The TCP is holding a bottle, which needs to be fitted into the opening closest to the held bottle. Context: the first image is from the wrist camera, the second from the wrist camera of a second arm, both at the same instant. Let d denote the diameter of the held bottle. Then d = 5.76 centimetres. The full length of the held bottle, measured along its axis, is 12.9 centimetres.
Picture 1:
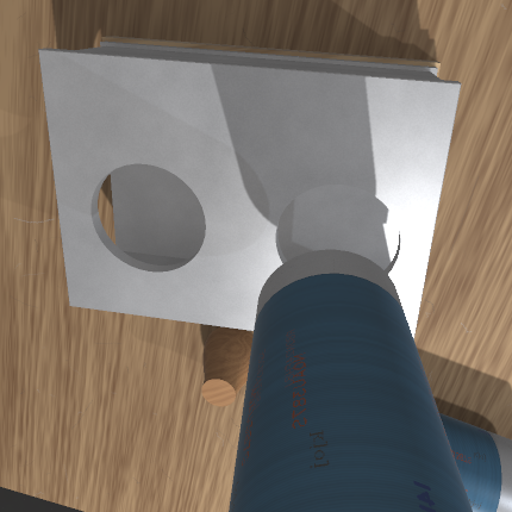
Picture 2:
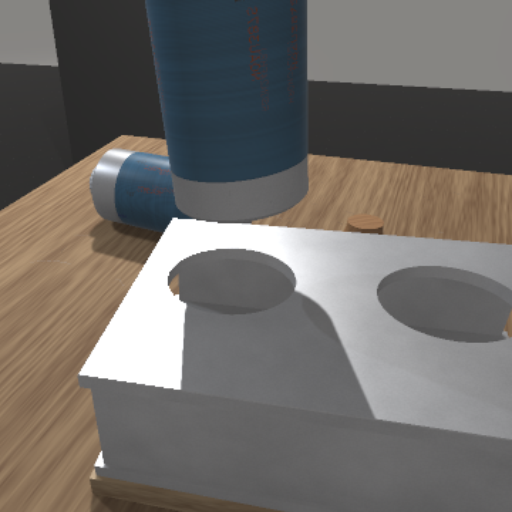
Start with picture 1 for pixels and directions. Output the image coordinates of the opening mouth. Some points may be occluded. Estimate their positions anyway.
(336,242)
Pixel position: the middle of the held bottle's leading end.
(328,308)
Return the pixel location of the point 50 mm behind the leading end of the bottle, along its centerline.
(338,419)
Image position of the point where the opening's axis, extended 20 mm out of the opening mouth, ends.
(335,265)
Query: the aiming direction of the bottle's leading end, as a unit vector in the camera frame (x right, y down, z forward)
[0.00, -0.33, 0.94]
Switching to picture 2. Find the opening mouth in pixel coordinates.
(231,278)
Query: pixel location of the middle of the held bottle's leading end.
(241,197)
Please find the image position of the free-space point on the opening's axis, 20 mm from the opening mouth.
(232,239)
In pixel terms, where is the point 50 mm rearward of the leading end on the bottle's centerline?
(231,74)
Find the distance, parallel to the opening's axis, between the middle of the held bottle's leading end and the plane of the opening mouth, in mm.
34.8 mm
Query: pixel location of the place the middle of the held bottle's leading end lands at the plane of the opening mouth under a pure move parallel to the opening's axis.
(238,266)
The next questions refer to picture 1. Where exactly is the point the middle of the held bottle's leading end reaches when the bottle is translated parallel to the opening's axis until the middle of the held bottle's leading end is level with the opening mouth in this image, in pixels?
(331,262)
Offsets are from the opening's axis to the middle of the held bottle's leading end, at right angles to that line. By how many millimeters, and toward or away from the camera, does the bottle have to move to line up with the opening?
11.2 mm toward the camera.
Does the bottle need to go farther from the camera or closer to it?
Closer to the camera, by 11.2 mm.
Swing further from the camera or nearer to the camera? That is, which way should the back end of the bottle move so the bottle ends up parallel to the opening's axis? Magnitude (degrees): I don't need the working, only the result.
Nearer, 1 degree
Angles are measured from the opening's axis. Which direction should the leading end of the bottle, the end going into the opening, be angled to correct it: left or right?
right
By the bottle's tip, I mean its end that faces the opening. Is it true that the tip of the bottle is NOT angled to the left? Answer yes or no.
no
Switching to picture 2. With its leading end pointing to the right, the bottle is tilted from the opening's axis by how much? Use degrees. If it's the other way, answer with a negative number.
6
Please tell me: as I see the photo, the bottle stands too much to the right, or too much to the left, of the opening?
Too much to the right
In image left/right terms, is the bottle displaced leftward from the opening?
No
